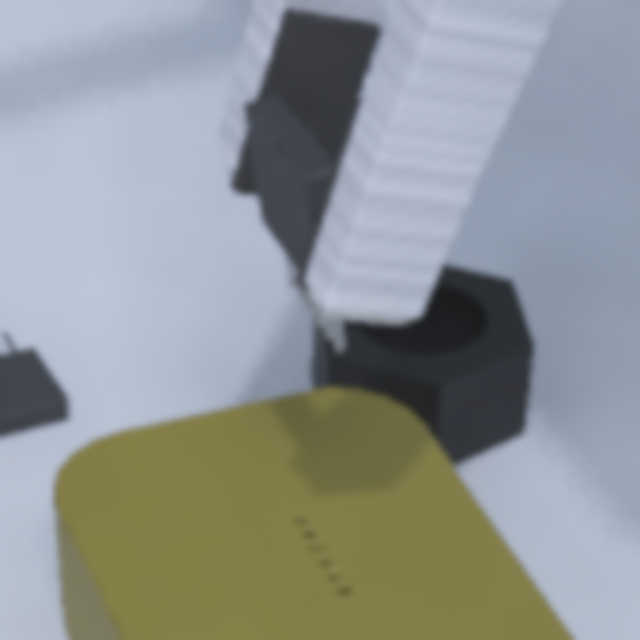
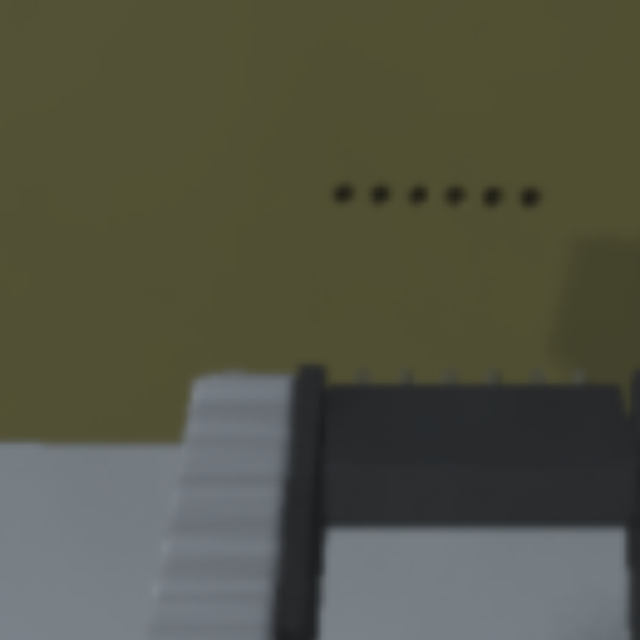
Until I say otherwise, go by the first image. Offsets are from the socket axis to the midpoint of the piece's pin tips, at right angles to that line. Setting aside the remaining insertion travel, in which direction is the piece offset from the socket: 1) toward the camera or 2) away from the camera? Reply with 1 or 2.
2
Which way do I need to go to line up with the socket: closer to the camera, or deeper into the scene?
Closer to the camera.
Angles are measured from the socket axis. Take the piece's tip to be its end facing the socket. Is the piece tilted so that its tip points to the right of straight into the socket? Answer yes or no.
yes
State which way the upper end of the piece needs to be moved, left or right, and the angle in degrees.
Right, 8.3 degrees
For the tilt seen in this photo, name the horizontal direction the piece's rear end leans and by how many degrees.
Left, 8.3°
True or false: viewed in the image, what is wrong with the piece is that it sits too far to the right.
False
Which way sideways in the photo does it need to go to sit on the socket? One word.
right
